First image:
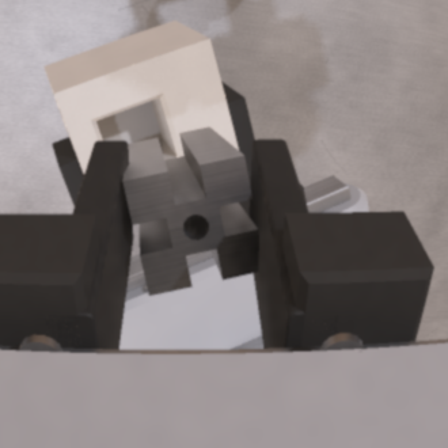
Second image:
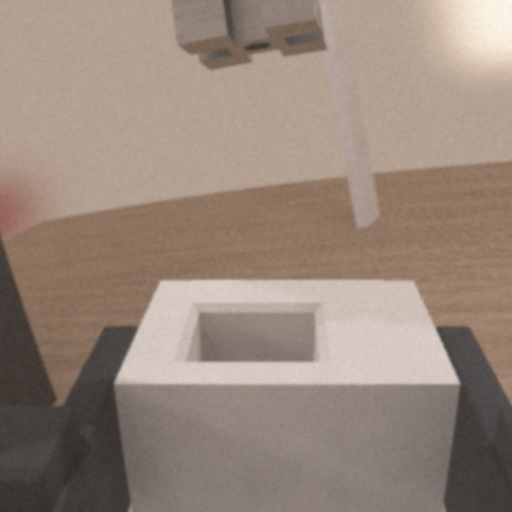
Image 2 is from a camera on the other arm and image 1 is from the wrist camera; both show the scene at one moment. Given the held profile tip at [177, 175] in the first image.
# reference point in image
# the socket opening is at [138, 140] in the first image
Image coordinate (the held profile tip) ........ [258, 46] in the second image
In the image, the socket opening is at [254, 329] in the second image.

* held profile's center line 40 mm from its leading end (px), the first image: [191, 214]
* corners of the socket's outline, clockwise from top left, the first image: [96, 122], [160, 98], [178, 158], [117, 181]
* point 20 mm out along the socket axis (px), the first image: [154, 163]
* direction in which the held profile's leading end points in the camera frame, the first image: [-0.08, -0.17, 0.98]
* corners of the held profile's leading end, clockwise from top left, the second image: [177, 45], [316, 18], [327, 49], [210, 70]
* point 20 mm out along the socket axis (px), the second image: [252, 210]
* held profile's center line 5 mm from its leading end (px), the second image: [253, 16]
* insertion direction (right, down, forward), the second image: [0.00, 0.89, 0.45]
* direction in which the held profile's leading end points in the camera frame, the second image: [0.14, 0.97, 0.19]
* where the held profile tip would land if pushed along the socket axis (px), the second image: [261, 314]
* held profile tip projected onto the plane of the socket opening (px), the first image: [135, 121]
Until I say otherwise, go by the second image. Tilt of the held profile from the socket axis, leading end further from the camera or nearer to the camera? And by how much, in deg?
nearer, 16.0°
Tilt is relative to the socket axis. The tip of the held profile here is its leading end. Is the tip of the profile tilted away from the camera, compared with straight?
No
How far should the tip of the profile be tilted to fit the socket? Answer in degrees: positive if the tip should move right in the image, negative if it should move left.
-7.5°
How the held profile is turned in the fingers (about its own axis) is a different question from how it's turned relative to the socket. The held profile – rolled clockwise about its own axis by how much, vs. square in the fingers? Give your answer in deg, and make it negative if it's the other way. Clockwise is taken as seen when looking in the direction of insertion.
-11.0
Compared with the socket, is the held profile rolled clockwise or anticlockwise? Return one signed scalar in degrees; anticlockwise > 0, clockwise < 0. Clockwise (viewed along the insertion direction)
-6.6
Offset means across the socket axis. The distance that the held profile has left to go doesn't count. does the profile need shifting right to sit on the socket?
no
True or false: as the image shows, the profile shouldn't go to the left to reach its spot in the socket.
False
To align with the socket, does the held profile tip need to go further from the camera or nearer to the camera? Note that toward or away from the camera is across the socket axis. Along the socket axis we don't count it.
nearer
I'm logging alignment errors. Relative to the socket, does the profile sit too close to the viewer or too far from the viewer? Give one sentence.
It sits too far from the viewer.
